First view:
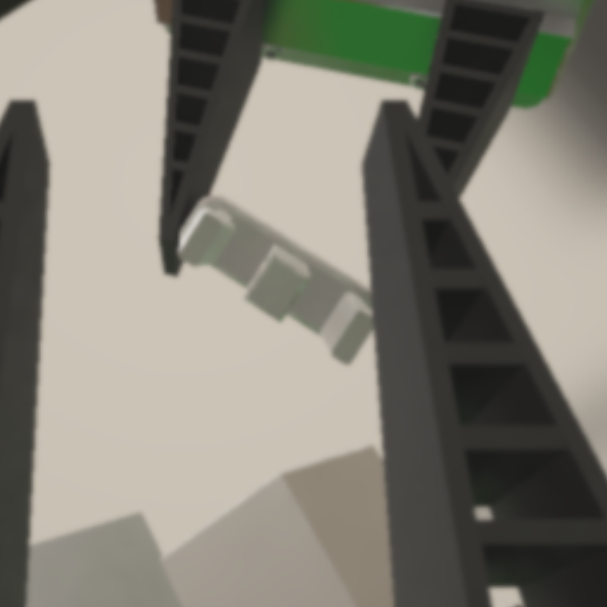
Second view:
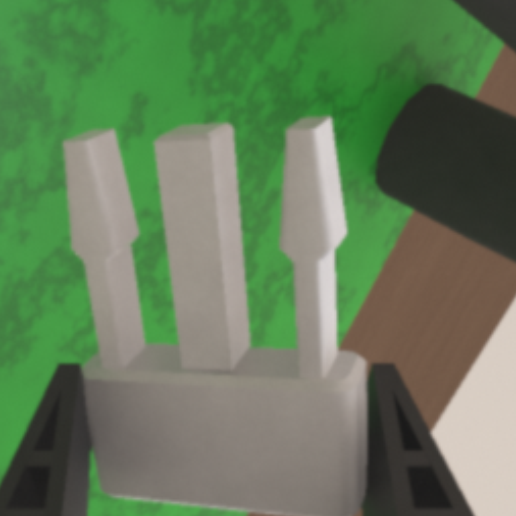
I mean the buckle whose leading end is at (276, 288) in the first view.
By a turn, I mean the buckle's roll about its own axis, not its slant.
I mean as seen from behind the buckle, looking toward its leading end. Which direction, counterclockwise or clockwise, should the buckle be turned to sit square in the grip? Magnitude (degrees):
clockwise, 19 degrees
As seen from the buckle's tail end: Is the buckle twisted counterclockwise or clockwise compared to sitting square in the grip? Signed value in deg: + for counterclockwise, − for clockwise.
19
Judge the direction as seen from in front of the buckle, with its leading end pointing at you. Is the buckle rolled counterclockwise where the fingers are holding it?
no
